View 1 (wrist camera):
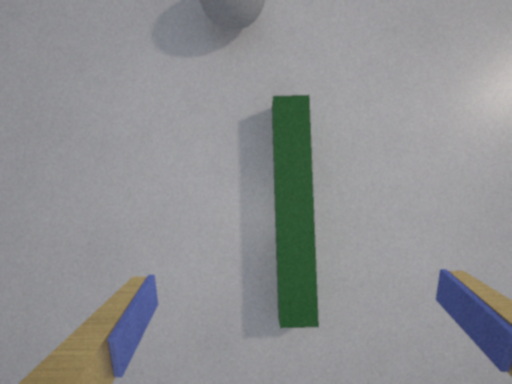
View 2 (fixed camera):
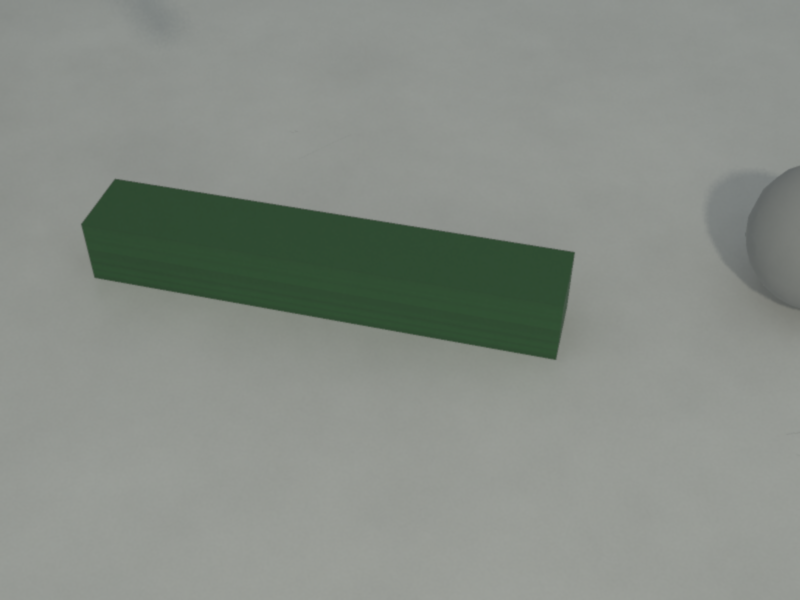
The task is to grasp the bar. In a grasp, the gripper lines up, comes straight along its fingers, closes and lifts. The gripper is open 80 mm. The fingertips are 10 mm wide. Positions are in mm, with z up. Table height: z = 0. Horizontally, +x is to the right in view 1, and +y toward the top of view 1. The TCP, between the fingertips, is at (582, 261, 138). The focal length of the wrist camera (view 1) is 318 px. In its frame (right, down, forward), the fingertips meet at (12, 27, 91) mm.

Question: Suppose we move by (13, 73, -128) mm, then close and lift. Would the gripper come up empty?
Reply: No
